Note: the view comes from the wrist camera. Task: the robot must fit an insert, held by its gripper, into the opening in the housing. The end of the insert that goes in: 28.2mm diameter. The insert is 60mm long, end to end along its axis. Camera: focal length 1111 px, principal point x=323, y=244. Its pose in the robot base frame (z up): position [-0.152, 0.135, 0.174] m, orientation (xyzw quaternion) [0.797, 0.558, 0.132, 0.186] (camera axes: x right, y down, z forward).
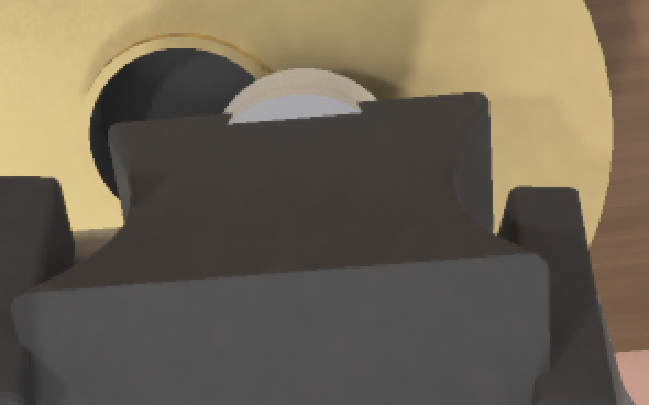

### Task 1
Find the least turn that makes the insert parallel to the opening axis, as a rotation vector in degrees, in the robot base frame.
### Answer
[-1, 1, 0]
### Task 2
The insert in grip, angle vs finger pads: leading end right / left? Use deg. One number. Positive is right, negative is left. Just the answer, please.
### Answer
+2
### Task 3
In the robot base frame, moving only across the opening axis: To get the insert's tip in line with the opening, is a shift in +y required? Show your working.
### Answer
Move right ≈ -18.2 mm, along [0.50, 0.86, 0.00]
Move away from the camera ≈ 2.5 mm, along [0.86, -0.50, 0.00]
y: -18.2 × 0.86 + 2.5 × -0.5 = -16.9 mm
So: no
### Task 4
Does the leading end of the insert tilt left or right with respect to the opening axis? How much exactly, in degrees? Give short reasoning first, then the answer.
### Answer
Leading end at x=306, y=156
50 mm back along its center line: x=291, y=322
If it were straight, that would be at x=301, y=326
The difference has a component of 10.6 px left
At about 9.08 px/mm, that's 10.6 / 9.08 = 1.2 mm
Its tail end leans asin(1.2 / 50) = 1° that way, so its leading end points right
So: right, 1 degree
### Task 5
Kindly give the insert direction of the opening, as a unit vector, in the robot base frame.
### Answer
[0.00, 0.00, -1.00]
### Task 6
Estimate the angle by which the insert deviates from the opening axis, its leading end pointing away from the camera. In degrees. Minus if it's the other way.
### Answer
0
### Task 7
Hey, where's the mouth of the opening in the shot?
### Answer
x=186, y=142
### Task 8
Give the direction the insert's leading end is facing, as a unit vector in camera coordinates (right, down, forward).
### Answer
[0.02, -0.44, 0.90]
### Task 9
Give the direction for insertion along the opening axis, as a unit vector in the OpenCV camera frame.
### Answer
[0.00, -0.44, 0.90]
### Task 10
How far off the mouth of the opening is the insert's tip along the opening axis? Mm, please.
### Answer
3.9 mm
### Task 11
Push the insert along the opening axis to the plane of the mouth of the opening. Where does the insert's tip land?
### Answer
x=306, y=146
